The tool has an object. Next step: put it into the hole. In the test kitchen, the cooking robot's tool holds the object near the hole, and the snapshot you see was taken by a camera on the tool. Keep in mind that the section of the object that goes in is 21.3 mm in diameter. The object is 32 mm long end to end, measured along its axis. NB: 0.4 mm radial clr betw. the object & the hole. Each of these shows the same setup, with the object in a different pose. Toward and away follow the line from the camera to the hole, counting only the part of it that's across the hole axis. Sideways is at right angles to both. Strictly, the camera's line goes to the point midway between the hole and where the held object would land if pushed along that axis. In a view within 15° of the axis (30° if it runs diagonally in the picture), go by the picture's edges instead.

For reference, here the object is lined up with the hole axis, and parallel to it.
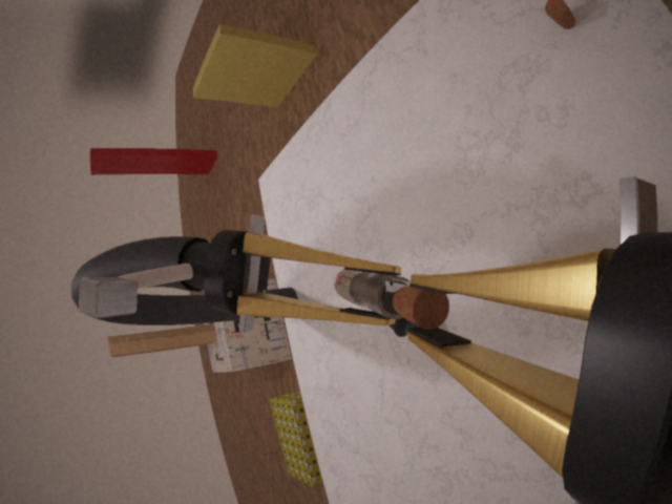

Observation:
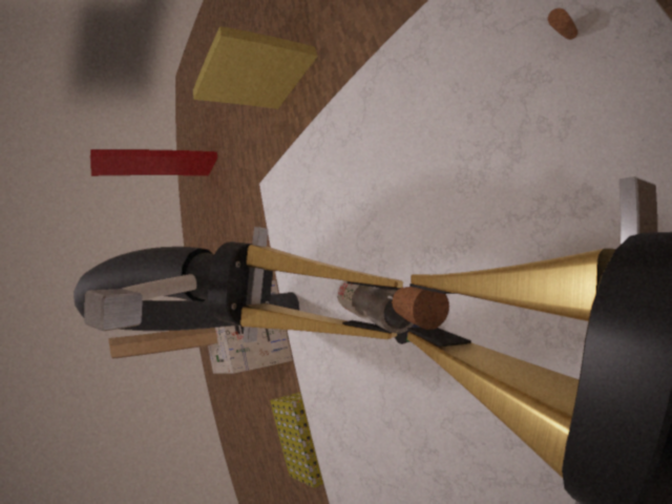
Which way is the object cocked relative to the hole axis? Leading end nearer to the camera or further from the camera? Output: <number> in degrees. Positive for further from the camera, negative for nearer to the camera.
0

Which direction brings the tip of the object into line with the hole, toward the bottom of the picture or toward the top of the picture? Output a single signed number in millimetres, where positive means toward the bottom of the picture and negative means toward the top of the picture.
8
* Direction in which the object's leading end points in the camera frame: [-0.25, 0.00, 0.97]

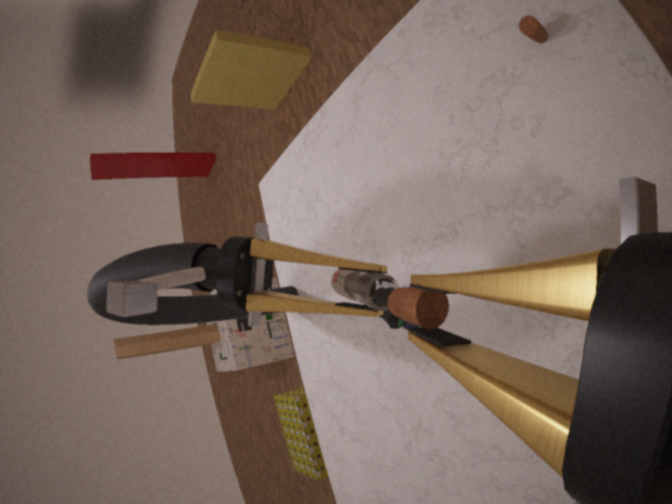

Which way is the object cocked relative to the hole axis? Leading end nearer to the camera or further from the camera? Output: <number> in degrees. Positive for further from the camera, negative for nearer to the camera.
-8
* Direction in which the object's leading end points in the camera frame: [-0.39, 0.02, 0.92]

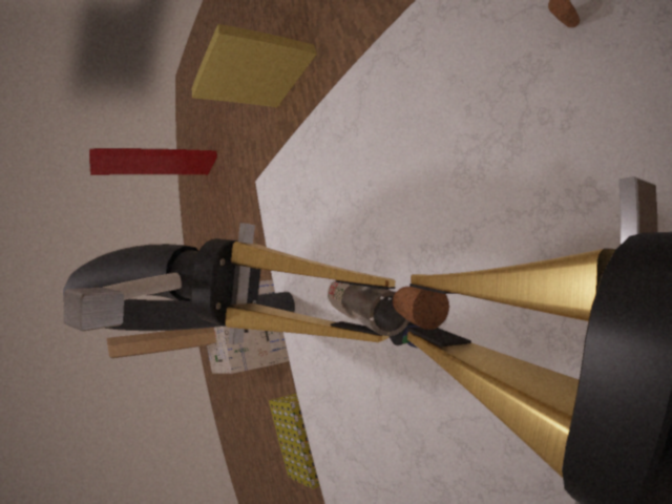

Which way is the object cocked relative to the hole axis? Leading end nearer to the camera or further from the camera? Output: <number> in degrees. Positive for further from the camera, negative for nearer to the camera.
0

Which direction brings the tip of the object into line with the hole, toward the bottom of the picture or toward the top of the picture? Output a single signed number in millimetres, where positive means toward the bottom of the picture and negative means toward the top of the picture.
11
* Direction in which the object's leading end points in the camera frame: [-0.24, -0.01, 0.97]

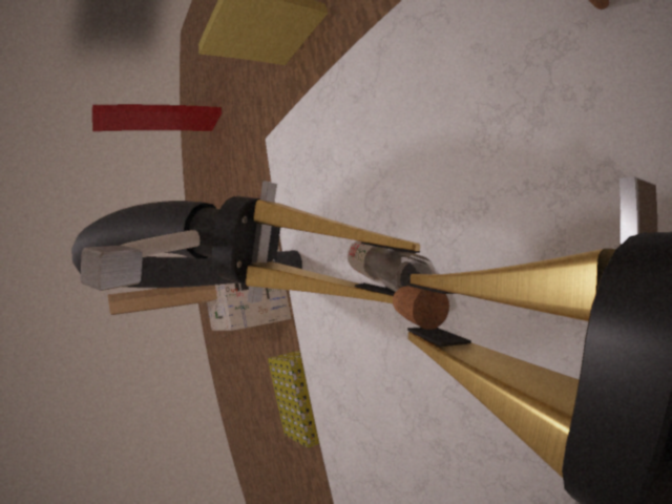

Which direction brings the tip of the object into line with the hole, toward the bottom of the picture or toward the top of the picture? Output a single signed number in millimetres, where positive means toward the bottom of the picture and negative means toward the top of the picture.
-15
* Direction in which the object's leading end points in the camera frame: [-0.25, -0.01, 0.97]

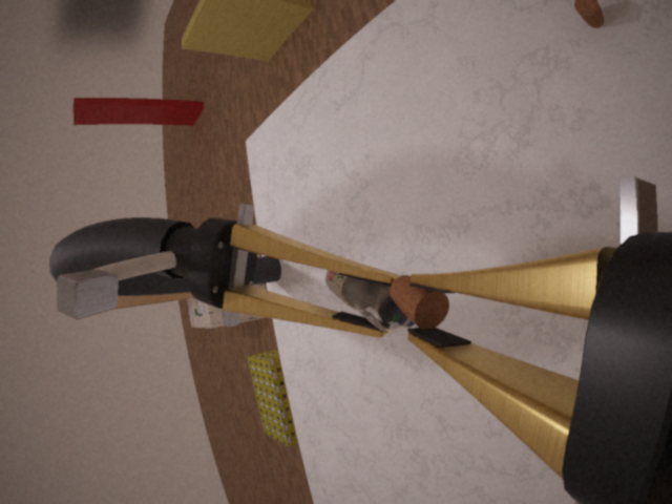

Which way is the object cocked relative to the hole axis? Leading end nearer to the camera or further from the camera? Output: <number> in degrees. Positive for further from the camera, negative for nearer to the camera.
-7

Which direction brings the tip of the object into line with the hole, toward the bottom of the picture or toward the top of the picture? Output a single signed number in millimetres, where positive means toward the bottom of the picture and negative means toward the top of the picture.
15
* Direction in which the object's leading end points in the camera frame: [-0.34, -0.28, 0.90]

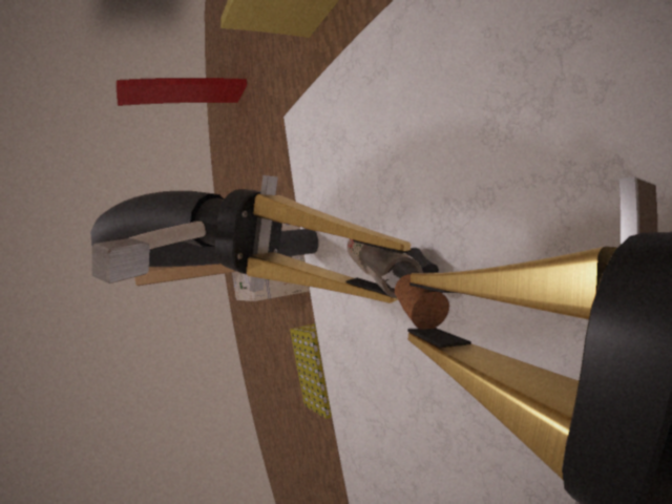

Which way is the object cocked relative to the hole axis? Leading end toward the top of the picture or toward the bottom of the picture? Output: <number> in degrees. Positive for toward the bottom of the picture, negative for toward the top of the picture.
-5

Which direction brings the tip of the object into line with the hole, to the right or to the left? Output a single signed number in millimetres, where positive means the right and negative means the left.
0
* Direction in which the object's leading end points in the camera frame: [-0.20, -0.30, 0.93]

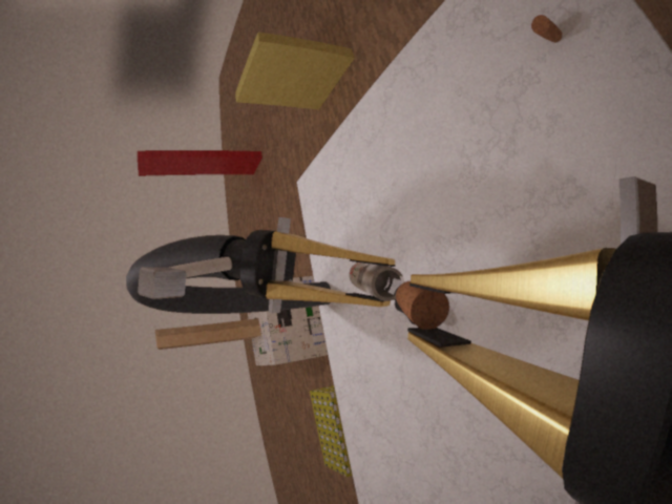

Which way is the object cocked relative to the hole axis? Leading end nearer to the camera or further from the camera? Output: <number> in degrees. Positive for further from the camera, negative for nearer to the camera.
-5
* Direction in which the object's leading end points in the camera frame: [-0.16, -0.14, 0.98]
